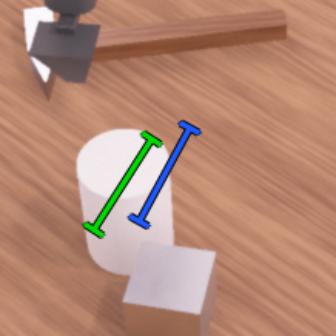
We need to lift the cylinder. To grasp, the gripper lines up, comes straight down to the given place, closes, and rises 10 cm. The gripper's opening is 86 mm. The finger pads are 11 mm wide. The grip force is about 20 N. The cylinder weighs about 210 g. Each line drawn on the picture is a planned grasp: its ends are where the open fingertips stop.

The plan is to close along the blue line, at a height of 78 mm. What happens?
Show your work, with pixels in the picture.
Open fingertips: [139, 221] and [189, 127]
Way in: clear.
The fingers overlap it by 4 mm from their tips.
They meet a corner or a slope.
That's too steep for friction to hold.
Answer: It slips out as the fingers close.
